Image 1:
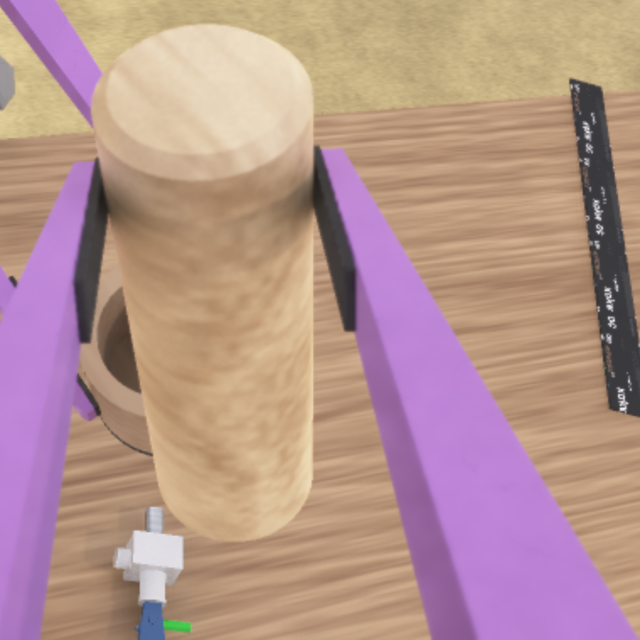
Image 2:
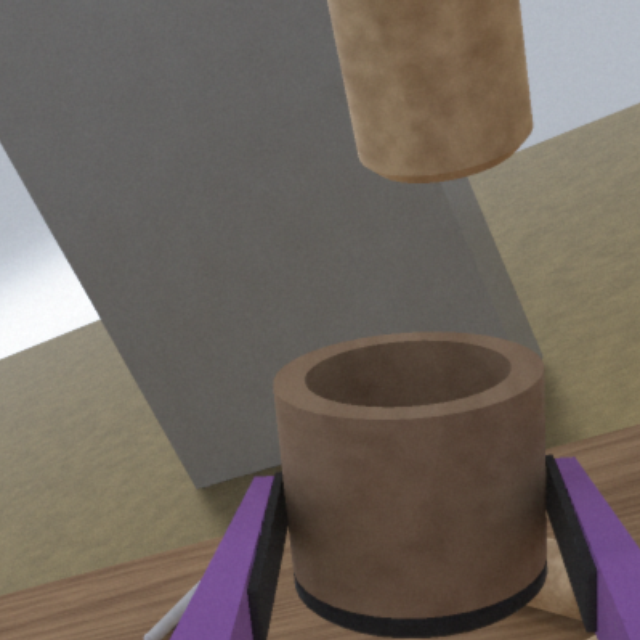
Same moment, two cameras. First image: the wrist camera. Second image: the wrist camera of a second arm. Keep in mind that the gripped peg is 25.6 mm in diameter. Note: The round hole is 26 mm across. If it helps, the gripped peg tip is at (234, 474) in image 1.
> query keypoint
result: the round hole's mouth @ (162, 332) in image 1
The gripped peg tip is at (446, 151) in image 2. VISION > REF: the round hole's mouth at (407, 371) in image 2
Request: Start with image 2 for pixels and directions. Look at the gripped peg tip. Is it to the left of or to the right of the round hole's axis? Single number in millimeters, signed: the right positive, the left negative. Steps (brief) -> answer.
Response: Tip at (446, 151), round hole at (407, 371)
Gap along the axis ≈ 21.6 mm
Pushed straight in, it lands at (453, 295)
Its miss has a component of 49.8 px to the right
Scale that way ≈ 7.19 px/mm
Offset = 49.8 / 7.19 = 6.9 mm
=> 6.9
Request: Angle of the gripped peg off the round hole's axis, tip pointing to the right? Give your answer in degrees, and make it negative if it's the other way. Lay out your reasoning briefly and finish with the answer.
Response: Tip at (446, 151)
10 mm back along its center line: (436, 84)
If it were straight, that would be at (443, 79)
The difference has a component of 7.6 px to the left
At about 7.08 px/mm, that's 7.6 / 7.08 = 1.1 mm
Its tail end leans asin(1.1 / 10) = 6° that way, so its tip points to the right
=> 6
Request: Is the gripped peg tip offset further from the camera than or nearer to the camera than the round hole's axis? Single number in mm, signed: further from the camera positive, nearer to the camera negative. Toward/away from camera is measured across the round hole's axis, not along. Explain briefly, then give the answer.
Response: Image 2: tip at (446, 151), round hole at (407, 371)
Image 1: tip at (234, 474), round hole at (162, 332)
Let g be the gap along the axis, d the offset away from image 2's camera, and s the offset to the right in image 2
s ≈ 6.9 mm
In image 2 it looks 31.5 mm out along the axis: 0.95 g + 0.31 d - 0.01 s = 31.5
In image 1 it looks -24.9 mm out along the axis: 0.36 g - 0.85 d - 0.38 s = -24.9
Solving: g = 21.7 mm, d = 35.4 mm
=> 35.4
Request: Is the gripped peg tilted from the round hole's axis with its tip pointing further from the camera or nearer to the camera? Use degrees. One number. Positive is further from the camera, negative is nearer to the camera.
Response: 13
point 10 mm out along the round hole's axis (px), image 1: (159, 313)
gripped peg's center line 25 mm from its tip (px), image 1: (227, 392)
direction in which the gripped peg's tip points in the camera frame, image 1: [0.10, 0.69, 0.72]
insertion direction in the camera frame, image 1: [0.07, 0.49, 0.87]
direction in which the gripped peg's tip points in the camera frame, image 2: [0.20, 0.80, 0.57]
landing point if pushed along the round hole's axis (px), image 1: (235, 505)
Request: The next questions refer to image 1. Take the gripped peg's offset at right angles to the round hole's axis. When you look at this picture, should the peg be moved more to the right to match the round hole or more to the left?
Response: left
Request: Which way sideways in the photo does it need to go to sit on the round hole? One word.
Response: left
